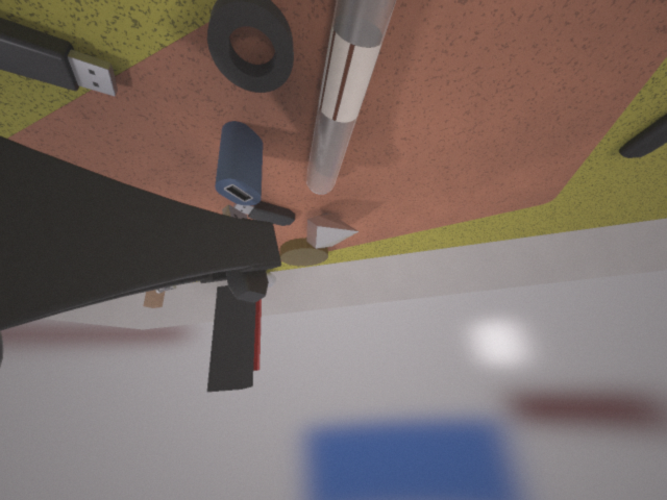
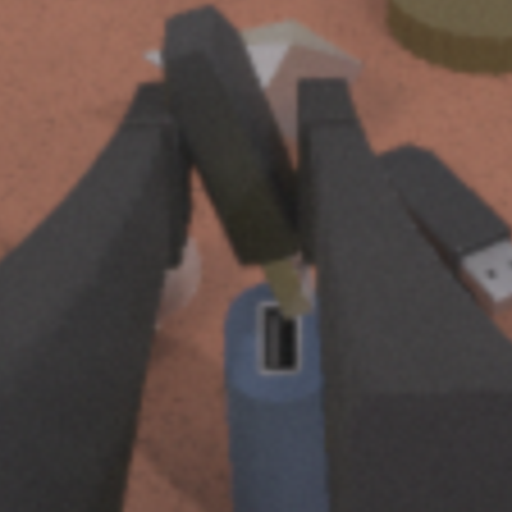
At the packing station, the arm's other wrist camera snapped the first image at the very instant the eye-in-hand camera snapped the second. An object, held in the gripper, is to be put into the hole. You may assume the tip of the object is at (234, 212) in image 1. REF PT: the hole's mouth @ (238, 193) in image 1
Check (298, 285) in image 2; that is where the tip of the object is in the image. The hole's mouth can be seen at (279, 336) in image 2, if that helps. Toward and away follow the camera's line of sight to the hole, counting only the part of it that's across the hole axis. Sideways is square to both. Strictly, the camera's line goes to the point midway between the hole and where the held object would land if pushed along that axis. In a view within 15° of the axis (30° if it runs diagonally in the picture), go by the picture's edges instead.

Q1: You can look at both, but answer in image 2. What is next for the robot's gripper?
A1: Tilt the object's tail end 17 deg right, pivoting on its tip. Move the object 3.0 mm left and 1.0 mm closer to the camera. Then guide it straight in.
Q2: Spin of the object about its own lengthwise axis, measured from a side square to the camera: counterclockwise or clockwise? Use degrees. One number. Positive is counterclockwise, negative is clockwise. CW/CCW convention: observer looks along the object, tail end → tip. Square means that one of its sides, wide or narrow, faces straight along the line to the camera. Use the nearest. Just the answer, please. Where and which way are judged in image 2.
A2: -16
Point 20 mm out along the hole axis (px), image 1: (236, 229)
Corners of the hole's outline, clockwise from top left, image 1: (225, 188), (232, 185), (252, 197), (244, 201)
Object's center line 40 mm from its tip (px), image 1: (248, 282)
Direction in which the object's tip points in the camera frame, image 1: [-0.33, -0.80, 0.49]
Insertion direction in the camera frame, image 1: [-0.08, -0.92, 0.39]
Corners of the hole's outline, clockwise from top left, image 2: (262, 305), (295, 305), (297, 370), (262, 371)
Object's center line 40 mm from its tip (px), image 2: (206, 71)
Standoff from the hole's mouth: 9.2 mm
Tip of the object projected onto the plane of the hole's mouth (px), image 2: (299, 331)
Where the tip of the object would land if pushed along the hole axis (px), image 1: (236, 196)
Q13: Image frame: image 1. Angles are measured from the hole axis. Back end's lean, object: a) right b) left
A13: a
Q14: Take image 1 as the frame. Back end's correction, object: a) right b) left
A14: b
